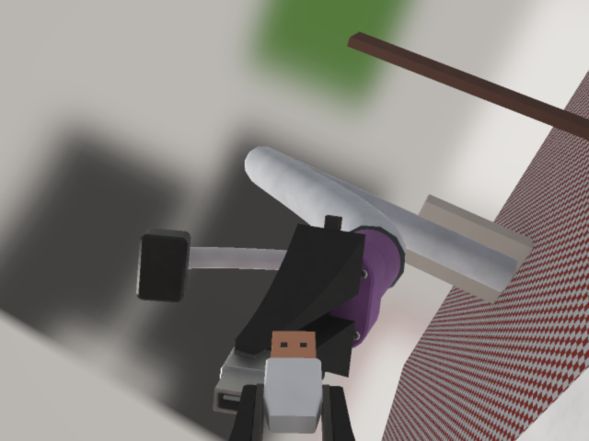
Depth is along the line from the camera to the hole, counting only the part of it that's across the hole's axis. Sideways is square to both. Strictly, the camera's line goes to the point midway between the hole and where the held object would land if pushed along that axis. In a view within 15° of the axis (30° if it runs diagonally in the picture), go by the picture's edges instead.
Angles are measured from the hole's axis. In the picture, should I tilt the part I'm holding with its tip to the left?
No
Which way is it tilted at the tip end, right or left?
left
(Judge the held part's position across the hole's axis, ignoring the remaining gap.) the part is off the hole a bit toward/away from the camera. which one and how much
toward, 30.2 mm
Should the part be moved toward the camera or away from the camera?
away from the camera
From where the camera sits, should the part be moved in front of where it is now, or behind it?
behind
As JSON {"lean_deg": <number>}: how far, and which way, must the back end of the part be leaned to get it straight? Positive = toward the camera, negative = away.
{"lean_deg": 17.3}
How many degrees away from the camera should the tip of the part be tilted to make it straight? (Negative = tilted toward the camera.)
17.3°
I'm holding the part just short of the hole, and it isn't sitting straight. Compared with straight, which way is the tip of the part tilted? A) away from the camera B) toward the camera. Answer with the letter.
B
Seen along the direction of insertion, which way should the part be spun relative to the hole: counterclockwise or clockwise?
It should be spun clockwise.
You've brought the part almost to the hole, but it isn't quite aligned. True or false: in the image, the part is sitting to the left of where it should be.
False
